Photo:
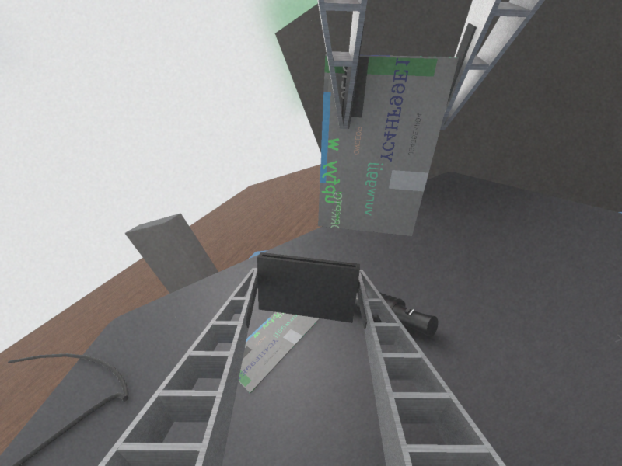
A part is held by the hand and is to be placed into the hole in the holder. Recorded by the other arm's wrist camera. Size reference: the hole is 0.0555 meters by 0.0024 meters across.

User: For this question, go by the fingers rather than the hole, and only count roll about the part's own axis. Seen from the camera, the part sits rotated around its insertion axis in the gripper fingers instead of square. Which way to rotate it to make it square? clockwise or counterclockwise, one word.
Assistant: counterclockwise
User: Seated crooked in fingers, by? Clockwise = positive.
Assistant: +11°
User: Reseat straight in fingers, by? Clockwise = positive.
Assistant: -11°
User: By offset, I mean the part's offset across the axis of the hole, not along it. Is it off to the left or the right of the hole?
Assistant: right
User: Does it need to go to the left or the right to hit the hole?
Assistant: left
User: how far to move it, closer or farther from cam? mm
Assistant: closer, 10.1 mm
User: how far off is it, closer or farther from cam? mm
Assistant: farther, 10.1 mm
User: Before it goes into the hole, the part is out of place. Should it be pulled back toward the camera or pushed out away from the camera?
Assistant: Pulled back
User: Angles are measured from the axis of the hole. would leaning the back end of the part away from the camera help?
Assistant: yes
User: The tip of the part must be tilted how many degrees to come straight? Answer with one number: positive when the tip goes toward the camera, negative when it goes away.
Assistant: +10°
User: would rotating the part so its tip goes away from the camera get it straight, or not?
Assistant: no
